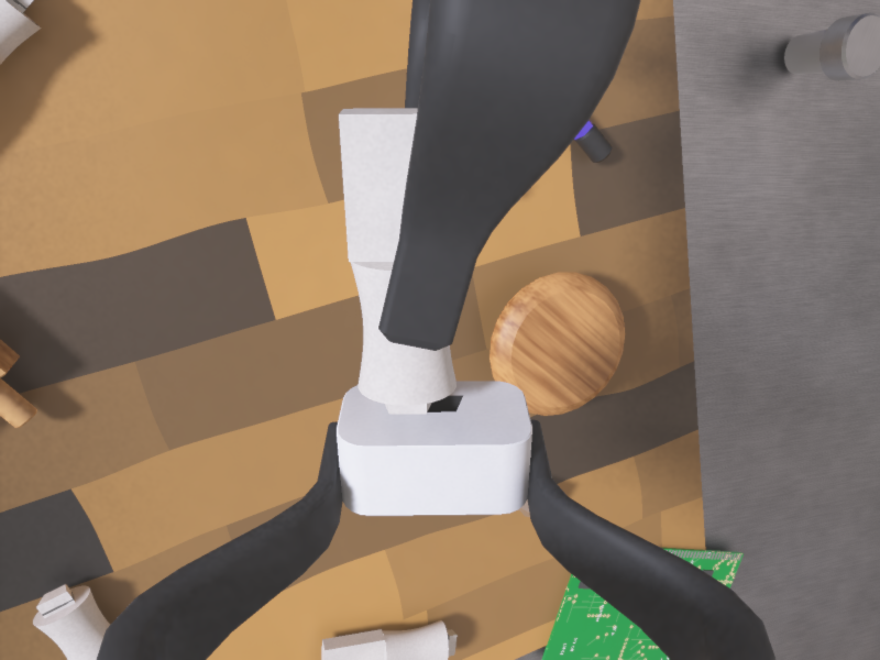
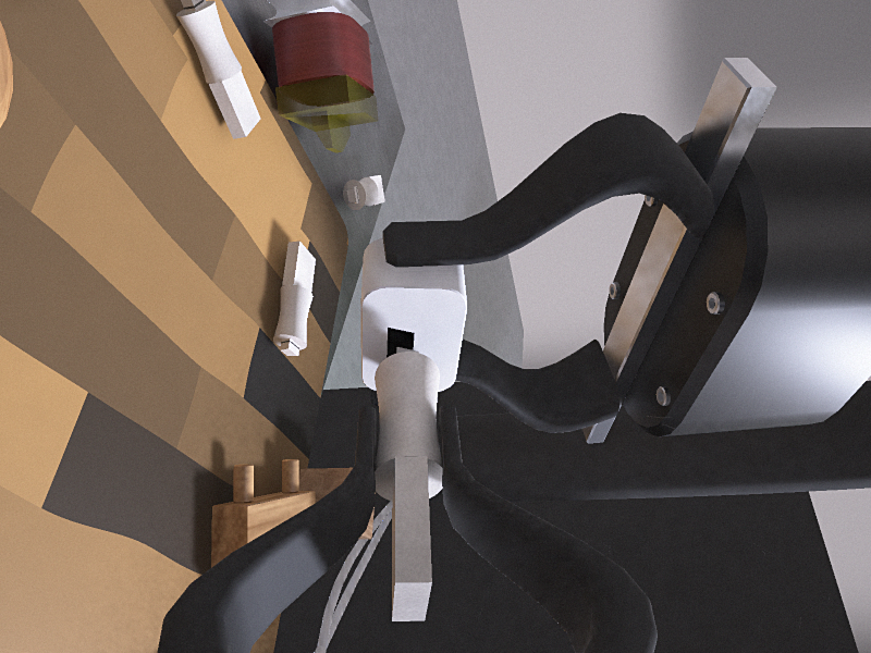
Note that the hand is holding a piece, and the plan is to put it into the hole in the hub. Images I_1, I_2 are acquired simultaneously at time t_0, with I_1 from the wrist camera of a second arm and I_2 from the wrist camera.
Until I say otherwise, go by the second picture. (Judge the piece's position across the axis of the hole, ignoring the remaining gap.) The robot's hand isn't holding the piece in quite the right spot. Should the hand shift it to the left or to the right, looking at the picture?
It should shift it to the left.

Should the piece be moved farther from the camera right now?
No

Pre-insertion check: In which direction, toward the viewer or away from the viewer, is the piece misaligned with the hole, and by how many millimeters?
Away from the viewer, 5.5 mm
